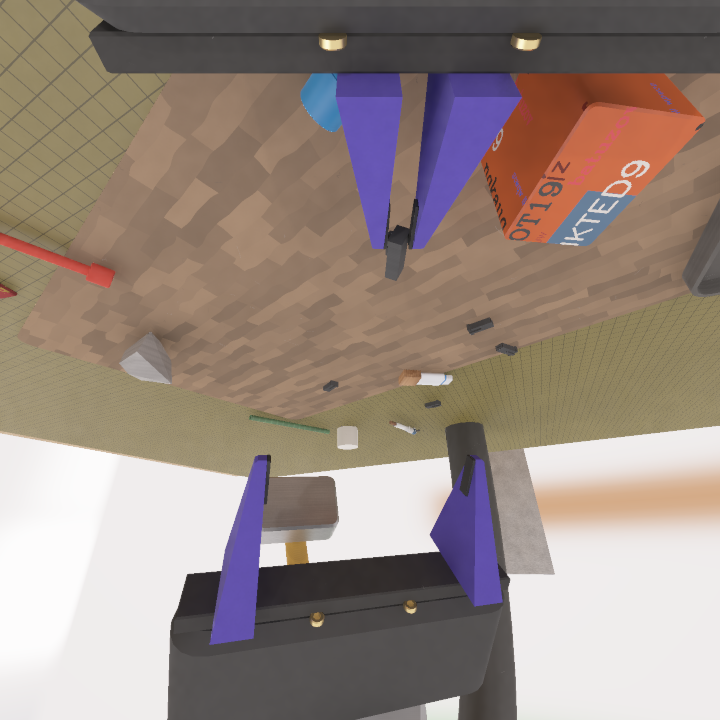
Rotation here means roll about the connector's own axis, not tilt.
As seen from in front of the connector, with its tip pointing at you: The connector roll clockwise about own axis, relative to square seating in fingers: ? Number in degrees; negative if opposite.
-25
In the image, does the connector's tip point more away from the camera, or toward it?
away
